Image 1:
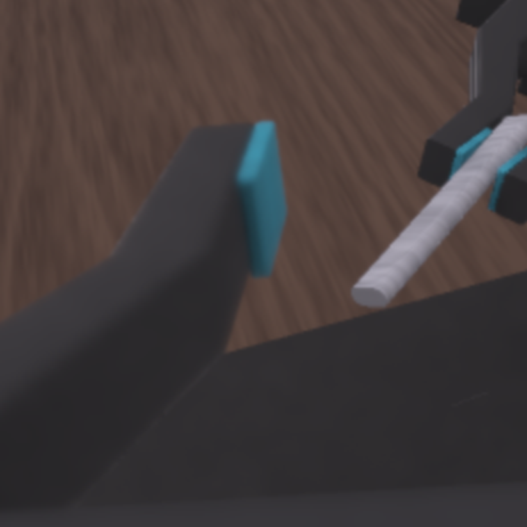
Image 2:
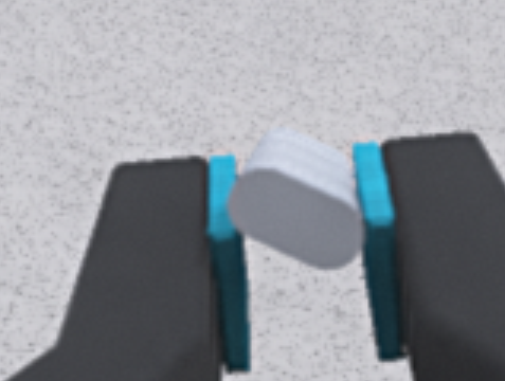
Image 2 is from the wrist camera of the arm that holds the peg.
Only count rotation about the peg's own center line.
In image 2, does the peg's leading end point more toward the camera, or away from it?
away

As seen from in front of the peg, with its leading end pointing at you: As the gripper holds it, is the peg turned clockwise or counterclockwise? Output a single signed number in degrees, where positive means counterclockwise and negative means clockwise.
30
